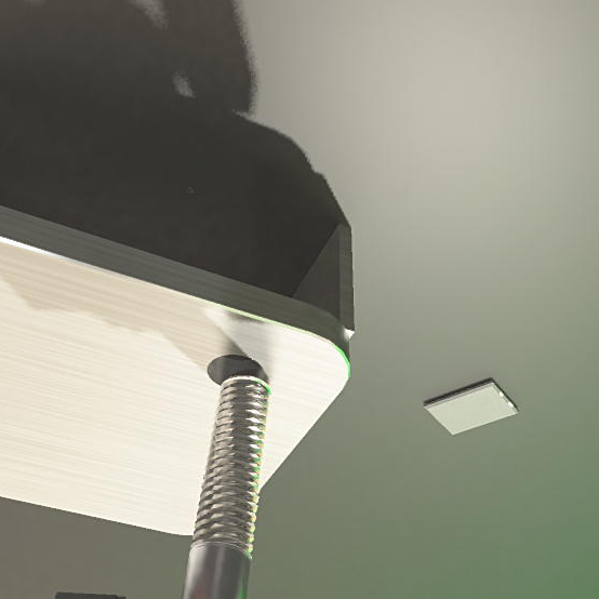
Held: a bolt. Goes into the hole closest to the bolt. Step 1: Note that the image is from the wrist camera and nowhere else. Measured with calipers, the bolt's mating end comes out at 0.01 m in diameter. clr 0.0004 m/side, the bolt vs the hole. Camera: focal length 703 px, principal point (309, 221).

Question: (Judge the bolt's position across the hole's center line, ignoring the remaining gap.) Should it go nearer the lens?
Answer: Yes
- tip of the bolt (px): (246, 389)
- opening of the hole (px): (235, 372)
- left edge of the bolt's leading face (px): (220, 385)
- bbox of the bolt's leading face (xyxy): [221, 374, 271, 403]
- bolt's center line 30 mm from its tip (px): (221, 551)
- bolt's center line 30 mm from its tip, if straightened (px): (228, 550)
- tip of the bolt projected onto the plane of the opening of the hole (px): (246, 383)
